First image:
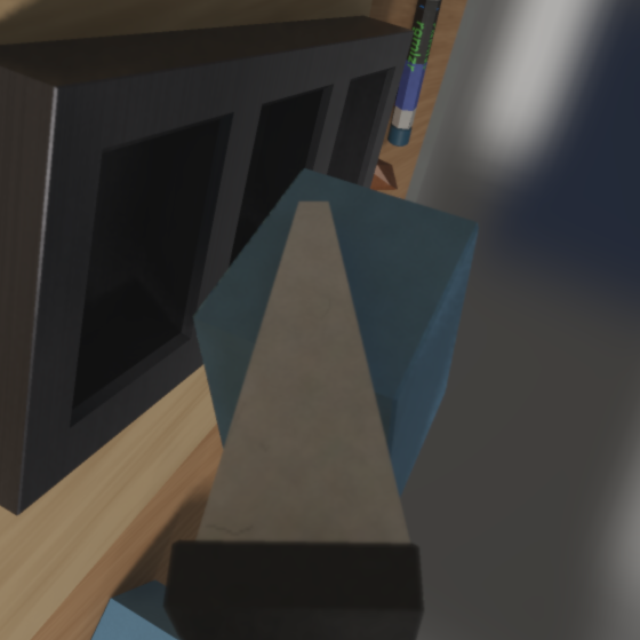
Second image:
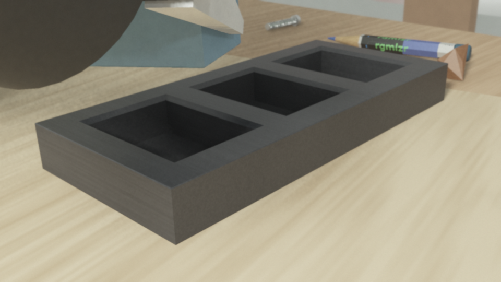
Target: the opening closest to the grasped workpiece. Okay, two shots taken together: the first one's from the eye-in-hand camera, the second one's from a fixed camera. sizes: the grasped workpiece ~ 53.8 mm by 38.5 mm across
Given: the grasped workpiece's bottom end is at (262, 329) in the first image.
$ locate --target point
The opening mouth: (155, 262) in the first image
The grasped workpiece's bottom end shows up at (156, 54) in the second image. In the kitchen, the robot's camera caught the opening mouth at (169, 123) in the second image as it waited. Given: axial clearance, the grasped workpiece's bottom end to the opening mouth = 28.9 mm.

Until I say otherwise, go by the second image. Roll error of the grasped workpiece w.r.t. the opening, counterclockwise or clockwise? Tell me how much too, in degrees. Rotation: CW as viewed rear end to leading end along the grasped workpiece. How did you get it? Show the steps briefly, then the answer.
Across its leading end, its midline runs from (94, 54) to (222, 55)
Matched to the opening, that would run from (116, 47) to (203, 63)
So it's rolled about 26° counterclockwise
Answer: Counterclockwise, 26°
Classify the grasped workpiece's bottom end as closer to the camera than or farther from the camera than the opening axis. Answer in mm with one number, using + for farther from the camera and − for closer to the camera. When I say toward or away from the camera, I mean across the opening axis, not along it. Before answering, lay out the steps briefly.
The second image: leading end at (156, 54), opening at (169, 123)
The first image: leading end at (262, 329), opening at (155, 262)
Let g be the gap along the axis, d the offset away from the second image's camera, and s the offset to the right in the second image
s ≈ -2.8 mm
In the second image it looks 25.7 mm out along the axis: 0.93 g + 0.36 d = 25.7
In the first image it looks 3.4 mm across the axis (down is positive): -1.0 d + 0.1 s = 3.4
Solving: g = 29.1 mm, d = -3.7 mm
Answer: -3.7
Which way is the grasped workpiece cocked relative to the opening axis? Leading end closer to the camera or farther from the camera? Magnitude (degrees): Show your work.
Leading end at (156, 54)
10 mm back along its center line: (153, 28)
If it were straight, that would be at (154, 28)
The difference has a component of 0.2 px farther from the camera
At about 0.56 px/mm, that's 0.2 / 0.56 = 0.4 mm
Its rear end leans asin(0.4 / 10) = 2° that way, so its leading end points closer to the camera
Answer: Closer, 2°
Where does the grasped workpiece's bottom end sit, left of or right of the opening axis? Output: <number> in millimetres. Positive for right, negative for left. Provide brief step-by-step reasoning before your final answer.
Leading end at (156, 54), opening at (169, 123)
Gap along the axis ≈ 28.9 mm
Pushed straight in, it lands at (162, 127)
Its miss has a component of 7.1 px left
Scale that way ≈ 2.56 px/mm
Offset = 7.1 / 2.56 = 2.8 mm
Answer: -2.8
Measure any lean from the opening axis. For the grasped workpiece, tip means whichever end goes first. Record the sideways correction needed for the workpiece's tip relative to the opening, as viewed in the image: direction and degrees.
Left, 2°
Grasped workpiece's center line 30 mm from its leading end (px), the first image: (404, 386)
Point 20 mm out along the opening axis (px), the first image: (235, 298)
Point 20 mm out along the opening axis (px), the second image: (165, 74)
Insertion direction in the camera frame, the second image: [0.02, 0.92, 0.39]
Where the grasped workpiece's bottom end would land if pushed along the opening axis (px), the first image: (142, 274)
